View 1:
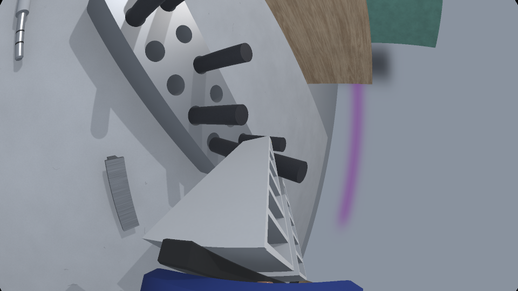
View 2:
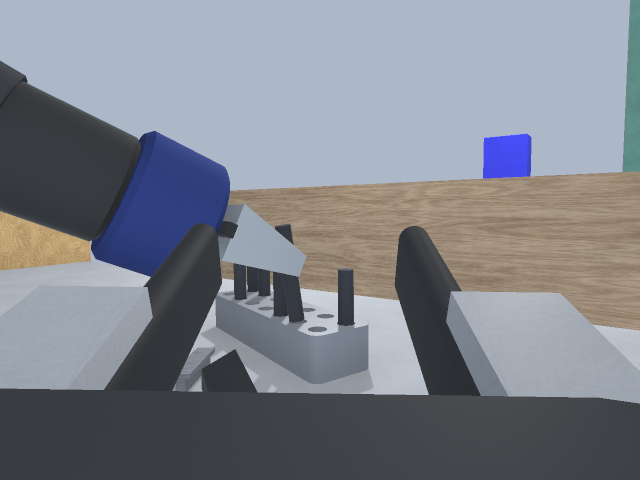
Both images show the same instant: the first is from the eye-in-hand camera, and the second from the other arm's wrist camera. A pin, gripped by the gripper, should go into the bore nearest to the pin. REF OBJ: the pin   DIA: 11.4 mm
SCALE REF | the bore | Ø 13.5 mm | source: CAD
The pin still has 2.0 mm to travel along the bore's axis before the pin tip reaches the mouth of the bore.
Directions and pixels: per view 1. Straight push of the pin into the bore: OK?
Not yet. Tilt the pin's back end 7° toward the top of the picture and 6° to the far side, pivoting on its tip. Move the pin 2.1 mm toward the top of the picture. Then guide it straight in.
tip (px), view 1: [215, 144]
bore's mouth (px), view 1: [213, 141]
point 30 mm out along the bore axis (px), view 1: [245, 145]
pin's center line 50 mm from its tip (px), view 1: [269, 162]
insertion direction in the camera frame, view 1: [-0.84, -0.10, 0.53]
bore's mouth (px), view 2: [298, 321]
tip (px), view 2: [296, 319]
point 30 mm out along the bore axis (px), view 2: [297, 281]
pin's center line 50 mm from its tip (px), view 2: [286, 253]
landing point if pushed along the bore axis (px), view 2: [296, 322]
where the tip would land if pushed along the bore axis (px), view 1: [213, 144]

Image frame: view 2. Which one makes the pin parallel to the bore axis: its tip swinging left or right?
left
